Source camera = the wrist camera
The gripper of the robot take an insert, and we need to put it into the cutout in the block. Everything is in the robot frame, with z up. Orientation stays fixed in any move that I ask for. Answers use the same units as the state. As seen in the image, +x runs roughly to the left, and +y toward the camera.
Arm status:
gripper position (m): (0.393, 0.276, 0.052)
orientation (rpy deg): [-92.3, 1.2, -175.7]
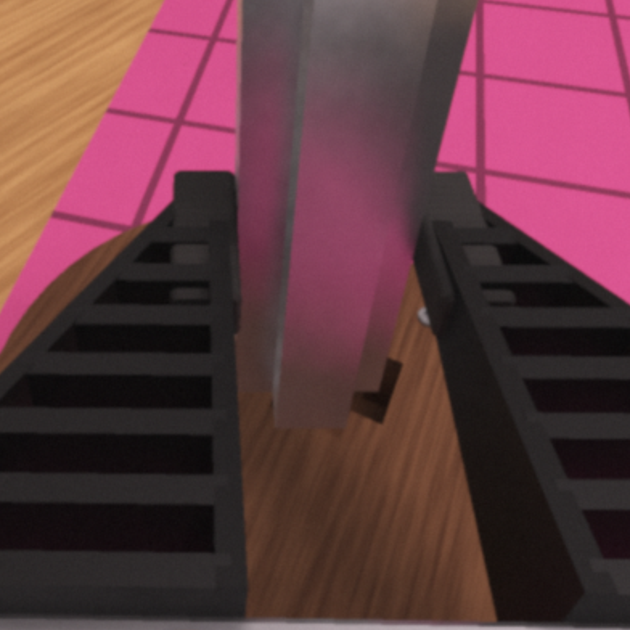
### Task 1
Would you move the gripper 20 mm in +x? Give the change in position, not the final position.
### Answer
(0.020, 0.000, 0.000)

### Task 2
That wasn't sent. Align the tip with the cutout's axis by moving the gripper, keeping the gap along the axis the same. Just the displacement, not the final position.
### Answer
(-0.007, -0.013, 0.000)
